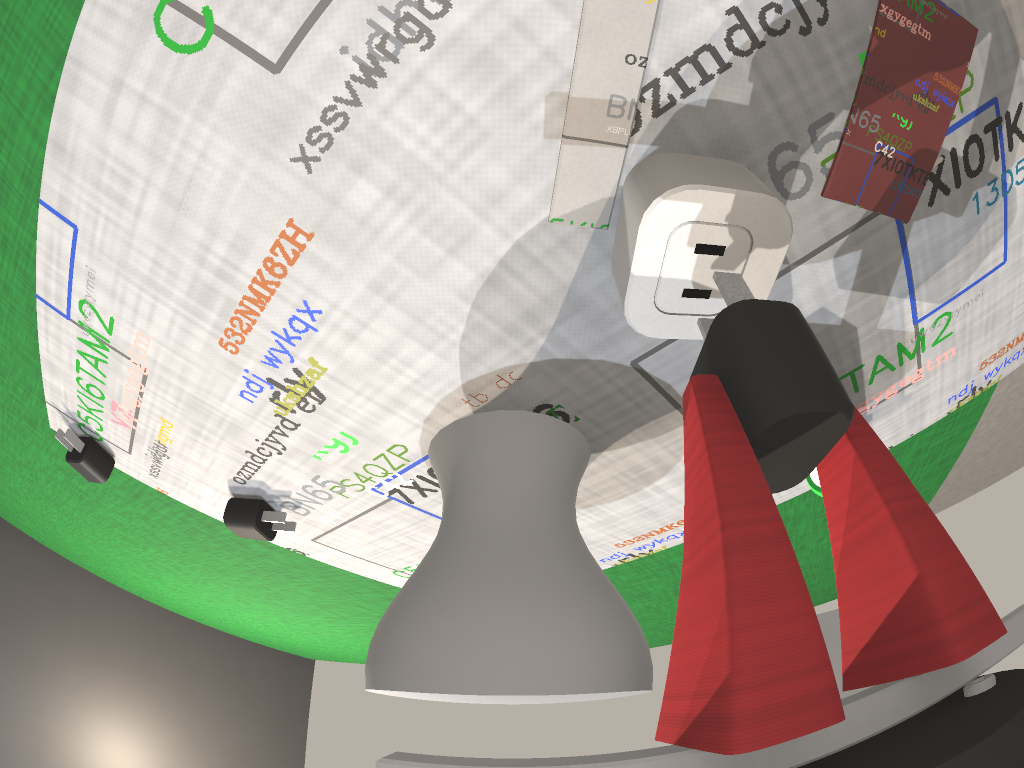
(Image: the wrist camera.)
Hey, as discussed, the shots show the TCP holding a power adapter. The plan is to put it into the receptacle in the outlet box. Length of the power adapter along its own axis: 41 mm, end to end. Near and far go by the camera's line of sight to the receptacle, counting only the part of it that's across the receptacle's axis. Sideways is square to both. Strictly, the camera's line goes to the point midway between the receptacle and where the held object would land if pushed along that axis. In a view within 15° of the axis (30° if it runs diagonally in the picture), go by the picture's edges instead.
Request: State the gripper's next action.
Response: It's lined up and straight, so guide it straight in.
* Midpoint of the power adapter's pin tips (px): [717, 297]
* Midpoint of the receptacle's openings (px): [703, 272]
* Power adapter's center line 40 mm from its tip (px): [784, 453]
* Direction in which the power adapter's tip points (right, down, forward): [0.01, -0.75, 0.66]
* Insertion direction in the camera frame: [0.00, -0.75, 0.66]
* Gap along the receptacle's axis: 9.9 mm
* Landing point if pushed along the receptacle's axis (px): [704, 271]
